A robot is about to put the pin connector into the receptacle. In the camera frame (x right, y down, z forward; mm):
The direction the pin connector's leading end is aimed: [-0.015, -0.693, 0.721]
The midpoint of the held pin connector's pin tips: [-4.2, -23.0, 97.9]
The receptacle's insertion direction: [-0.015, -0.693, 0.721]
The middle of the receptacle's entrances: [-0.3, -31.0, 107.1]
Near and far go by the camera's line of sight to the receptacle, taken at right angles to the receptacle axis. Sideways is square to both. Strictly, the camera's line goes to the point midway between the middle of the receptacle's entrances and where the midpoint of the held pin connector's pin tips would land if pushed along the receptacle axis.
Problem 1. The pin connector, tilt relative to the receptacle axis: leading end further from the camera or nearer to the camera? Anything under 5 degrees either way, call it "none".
none
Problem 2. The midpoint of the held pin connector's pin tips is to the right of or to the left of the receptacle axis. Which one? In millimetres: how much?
4 mm left
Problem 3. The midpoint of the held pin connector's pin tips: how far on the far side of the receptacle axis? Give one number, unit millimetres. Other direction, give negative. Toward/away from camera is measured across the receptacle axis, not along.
-1
